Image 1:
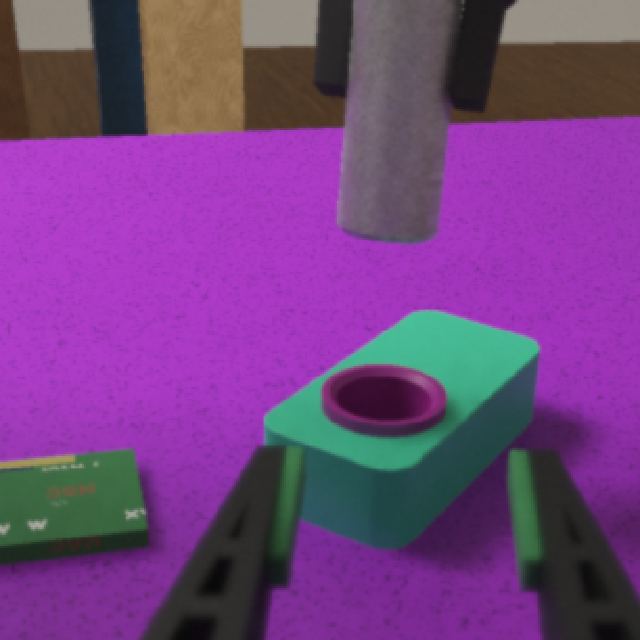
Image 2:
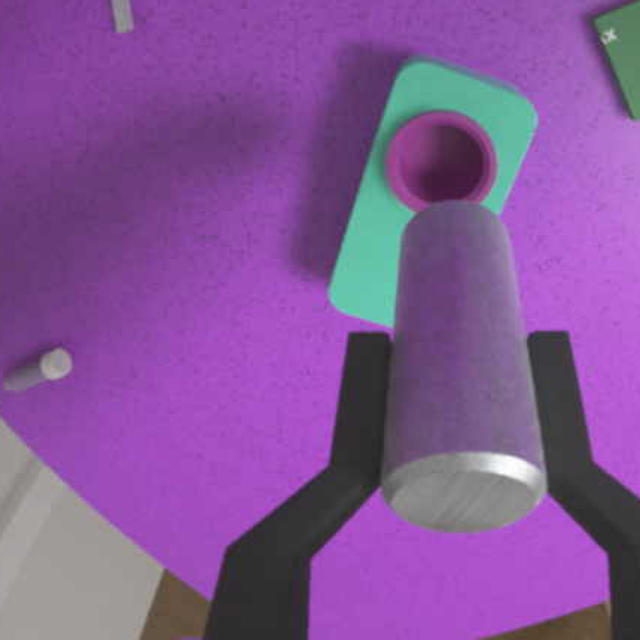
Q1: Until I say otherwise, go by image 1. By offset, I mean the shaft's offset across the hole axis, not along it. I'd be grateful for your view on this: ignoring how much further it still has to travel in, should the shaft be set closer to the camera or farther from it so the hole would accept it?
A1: closer
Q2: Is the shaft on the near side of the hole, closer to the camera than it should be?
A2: No
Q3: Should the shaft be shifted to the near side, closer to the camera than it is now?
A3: Yes
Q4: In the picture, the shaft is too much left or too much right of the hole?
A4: Too much left
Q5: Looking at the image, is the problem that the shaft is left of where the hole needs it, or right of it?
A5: It's left of it.
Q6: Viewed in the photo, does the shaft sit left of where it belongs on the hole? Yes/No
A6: Yes
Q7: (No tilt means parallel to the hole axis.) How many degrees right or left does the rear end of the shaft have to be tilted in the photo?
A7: 2° left.
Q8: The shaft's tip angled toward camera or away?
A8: toward
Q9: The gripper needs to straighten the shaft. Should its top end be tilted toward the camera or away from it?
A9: toward
